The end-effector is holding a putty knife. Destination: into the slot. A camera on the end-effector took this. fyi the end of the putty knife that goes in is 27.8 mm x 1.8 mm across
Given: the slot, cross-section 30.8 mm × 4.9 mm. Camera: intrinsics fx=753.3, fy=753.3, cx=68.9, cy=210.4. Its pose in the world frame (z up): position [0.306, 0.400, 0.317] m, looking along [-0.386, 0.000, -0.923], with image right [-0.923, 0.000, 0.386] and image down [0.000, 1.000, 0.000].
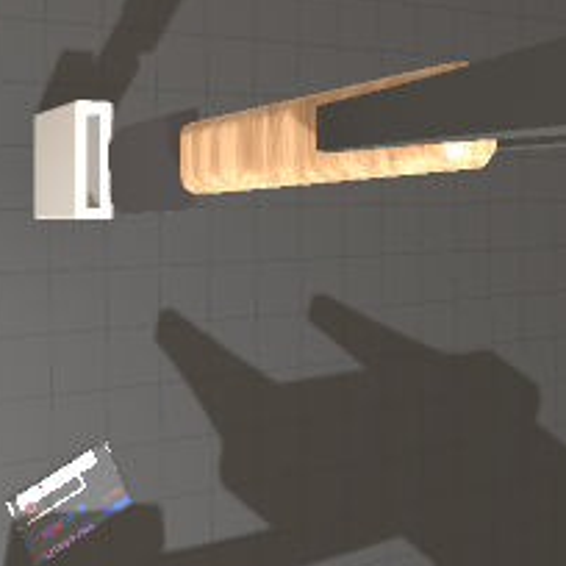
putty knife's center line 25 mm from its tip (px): (154, 165)
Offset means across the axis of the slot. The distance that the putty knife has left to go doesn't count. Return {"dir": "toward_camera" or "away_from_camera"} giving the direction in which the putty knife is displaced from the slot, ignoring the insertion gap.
{"dir": "away_from_camera"}
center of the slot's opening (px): (94, 160)
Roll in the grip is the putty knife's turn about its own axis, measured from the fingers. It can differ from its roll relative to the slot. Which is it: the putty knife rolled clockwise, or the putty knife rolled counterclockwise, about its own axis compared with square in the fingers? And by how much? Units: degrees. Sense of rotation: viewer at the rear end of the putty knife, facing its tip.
0°
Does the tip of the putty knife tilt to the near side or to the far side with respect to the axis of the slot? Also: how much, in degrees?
6° to the near side
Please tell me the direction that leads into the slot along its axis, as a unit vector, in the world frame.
[0.00, 0.00, -1.00]
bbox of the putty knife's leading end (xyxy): [108, 143, 111, 201]
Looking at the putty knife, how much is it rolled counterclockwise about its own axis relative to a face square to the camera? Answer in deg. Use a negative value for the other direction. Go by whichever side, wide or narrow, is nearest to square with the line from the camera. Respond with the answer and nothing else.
-9
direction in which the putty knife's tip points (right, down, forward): [-0.48, 0.04, 0.88]
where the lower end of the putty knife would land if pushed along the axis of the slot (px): (106, 173)
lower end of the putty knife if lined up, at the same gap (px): (97, 159)
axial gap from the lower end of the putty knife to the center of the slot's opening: 2.5 mm
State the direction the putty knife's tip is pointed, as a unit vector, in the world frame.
[0.10, 0.04, -0.99]
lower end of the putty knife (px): (110, 172)
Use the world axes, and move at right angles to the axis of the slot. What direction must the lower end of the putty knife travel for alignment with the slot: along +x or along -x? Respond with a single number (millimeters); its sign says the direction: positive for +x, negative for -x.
+4.4
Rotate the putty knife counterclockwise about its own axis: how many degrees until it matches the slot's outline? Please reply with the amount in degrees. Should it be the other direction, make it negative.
0
